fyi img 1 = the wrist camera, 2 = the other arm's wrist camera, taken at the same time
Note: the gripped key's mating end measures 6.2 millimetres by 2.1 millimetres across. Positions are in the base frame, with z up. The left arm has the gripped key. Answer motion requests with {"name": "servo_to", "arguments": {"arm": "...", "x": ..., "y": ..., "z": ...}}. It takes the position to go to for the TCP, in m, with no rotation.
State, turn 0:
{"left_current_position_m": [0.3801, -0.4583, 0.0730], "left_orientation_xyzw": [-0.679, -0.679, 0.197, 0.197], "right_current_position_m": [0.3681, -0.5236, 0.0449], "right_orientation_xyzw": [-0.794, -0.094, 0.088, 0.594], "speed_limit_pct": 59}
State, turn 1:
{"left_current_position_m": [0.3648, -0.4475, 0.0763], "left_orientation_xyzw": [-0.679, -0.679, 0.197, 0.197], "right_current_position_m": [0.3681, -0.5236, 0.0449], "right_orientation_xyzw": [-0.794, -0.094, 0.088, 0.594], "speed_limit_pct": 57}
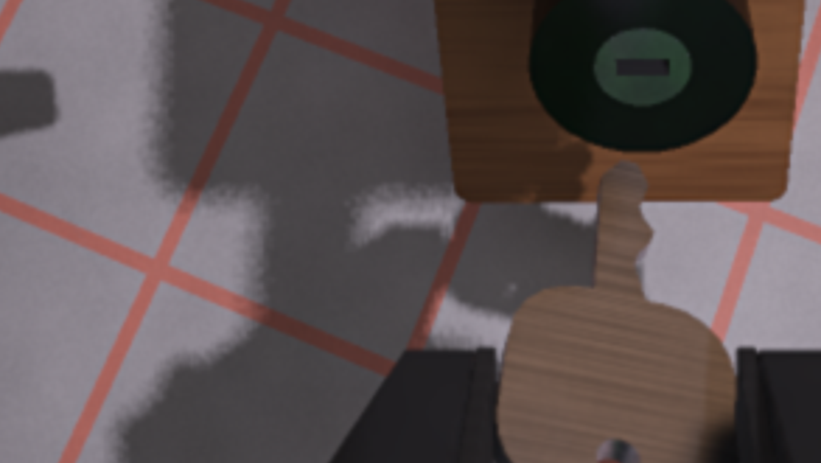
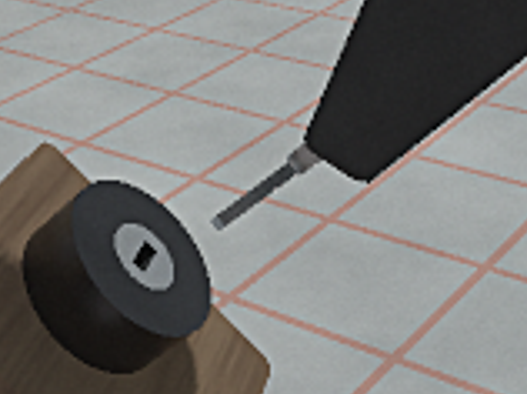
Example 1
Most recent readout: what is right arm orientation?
[-0.794, -0.094, 0.088, 0.594]
